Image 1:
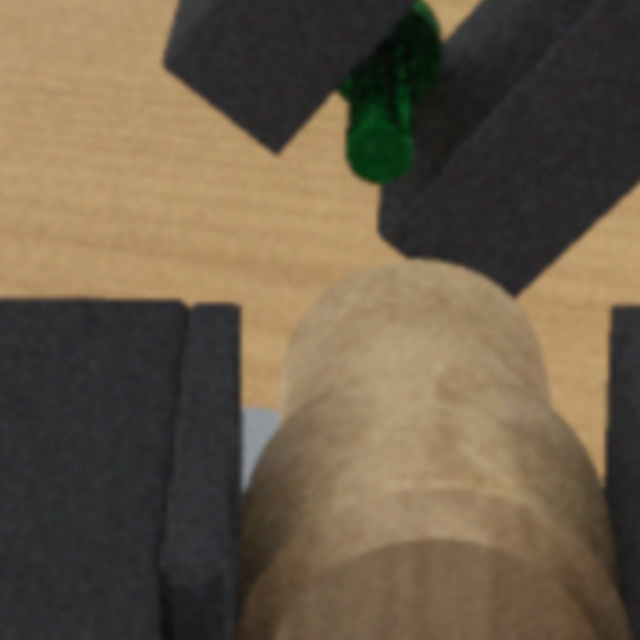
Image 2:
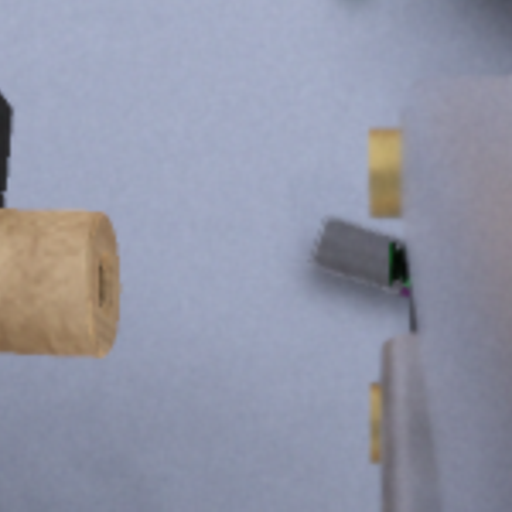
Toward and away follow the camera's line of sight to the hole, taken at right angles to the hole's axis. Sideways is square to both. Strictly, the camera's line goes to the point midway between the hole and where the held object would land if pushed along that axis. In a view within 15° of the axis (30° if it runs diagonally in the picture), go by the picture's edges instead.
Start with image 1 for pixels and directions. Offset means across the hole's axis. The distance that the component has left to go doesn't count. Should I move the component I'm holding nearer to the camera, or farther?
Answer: I should move it farther.

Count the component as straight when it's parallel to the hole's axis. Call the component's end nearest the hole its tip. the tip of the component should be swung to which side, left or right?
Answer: right

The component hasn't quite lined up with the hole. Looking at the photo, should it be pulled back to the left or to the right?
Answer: It should be pulled back to the right.

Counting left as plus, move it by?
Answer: -1.1 mm

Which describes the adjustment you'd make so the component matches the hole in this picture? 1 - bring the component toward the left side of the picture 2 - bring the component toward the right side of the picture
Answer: 2
